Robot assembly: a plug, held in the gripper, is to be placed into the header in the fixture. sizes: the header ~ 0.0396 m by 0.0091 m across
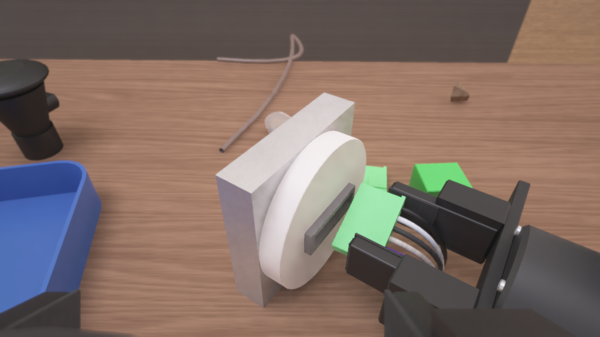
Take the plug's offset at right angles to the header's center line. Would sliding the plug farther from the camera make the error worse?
Yes

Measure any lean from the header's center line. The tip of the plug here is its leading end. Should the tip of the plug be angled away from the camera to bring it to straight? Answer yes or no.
yes

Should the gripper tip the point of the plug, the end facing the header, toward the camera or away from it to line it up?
Away from it

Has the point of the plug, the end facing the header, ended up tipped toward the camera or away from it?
Toward the camera

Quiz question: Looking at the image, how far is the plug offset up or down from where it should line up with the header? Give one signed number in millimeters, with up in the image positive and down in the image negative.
+4.8 mm

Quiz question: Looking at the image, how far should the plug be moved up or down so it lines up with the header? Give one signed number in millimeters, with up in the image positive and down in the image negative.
-4.8 mm

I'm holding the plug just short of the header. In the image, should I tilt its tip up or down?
Up

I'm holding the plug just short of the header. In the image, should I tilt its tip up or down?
Up
